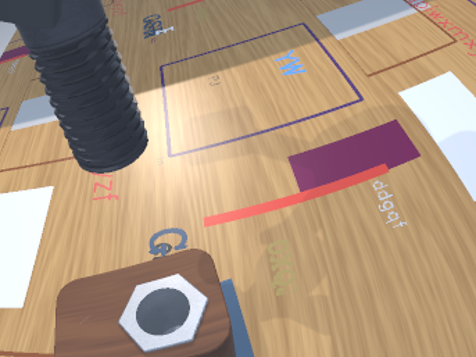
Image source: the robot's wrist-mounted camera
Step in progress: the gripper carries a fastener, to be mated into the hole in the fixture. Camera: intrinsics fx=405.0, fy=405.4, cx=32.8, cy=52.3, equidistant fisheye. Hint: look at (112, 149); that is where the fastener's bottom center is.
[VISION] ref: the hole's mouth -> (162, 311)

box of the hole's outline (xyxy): [135, 287, 189, 335]
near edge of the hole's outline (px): (171, 332)
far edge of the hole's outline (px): (154, 290)
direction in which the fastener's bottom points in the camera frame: [0.38, 0.87, 0.30]
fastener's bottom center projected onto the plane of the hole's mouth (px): (174, 297)
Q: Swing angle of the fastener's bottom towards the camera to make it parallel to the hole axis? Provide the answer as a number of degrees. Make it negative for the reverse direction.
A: -4
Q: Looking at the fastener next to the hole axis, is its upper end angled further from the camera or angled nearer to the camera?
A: further
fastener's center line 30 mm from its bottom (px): (72, 46)
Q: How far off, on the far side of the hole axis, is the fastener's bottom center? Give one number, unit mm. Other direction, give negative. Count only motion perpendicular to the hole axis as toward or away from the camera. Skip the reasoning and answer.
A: +3.6
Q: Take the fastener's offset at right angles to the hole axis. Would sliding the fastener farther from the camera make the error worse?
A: Yes
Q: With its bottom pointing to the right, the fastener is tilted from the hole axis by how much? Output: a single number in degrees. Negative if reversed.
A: -2
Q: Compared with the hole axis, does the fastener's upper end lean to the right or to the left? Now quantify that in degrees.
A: right, 2 degrees
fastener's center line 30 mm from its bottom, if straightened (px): (69, 51)
